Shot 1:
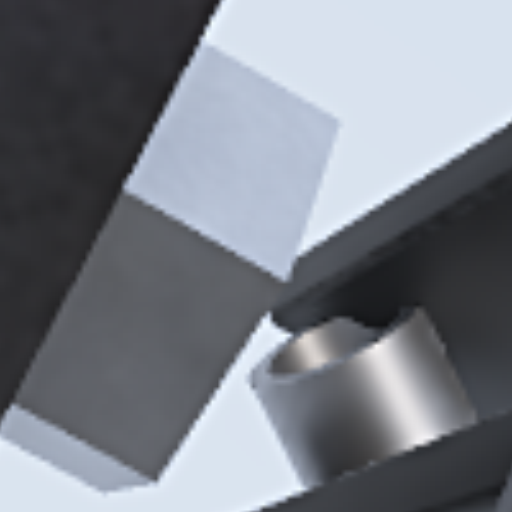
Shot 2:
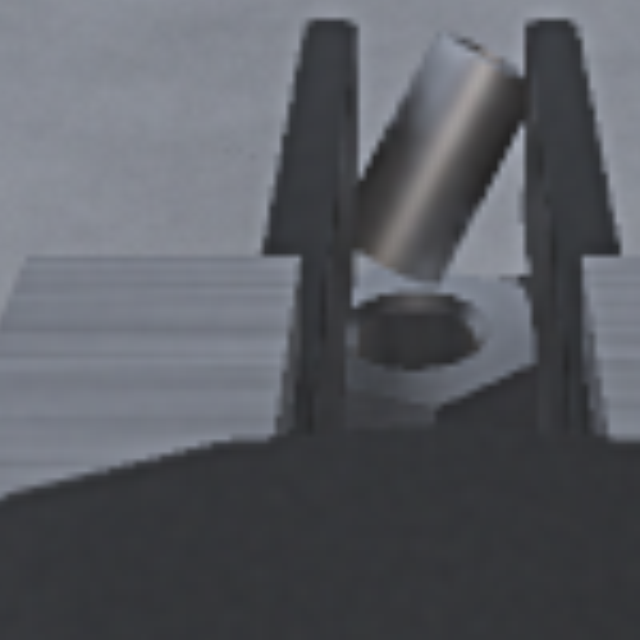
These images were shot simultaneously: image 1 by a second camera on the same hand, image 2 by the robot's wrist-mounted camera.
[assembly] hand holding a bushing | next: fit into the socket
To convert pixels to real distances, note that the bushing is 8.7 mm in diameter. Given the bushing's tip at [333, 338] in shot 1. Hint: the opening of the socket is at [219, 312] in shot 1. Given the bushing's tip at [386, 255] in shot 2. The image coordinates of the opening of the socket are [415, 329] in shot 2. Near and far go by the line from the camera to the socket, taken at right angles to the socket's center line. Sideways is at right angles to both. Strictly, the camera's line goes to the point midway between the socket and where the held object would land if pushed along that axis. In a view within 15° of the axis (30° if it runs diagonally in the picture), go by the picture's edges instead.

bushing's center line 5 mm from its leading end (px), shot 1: [381, 433]
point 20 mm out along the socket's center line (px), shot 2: [414, 75]
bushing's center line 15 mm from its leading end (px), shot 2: [482, 72]
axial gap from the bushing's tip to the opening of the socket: 5.4 mm
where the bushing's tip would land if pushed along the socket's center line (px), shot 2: [387, 322]
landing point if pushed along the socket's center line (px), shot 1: [230, 279]
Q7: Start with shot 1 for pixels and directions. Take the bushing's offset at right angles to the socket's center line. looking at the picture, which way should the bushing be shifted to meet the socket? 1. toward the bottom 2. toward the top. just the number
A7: 1
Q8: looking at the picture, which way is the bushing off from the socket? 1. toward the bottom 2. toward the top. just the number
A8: 2
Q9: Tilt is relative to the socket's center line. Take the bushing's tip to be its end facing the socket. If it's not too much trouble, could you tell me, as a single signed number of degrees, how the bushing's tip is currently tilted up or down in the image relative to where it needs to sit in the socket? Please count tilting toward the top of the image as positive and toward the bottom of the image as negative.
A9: +32°
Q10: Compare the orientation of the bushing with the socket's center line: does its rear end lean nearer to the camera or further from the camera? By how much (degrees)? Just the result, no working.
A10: further, 4°
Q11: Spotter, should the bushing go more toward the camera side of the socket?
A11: Yes
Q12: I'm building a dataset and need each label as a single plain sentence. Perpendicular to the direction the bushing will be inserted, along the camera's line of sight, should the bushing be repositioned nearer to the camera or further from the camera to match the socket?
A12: It should be repositioned nearer to the camera.
